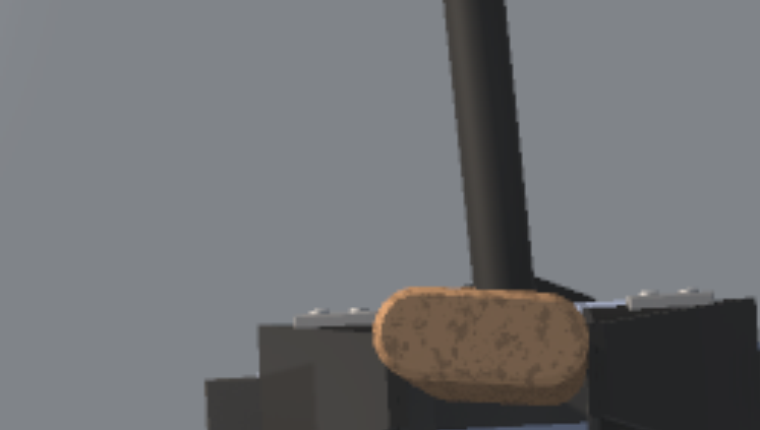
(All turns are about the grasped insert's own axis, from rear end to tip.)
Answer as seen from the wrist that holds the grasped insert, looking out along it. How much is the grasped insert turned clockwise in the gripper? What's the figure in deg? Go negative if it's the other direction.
-6
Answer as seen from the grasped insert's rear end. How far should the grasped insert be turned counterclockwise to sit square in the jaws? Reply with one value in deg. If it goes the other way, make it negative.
-6
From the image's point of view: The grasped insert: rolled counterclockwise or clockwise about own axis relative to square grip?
clockwise
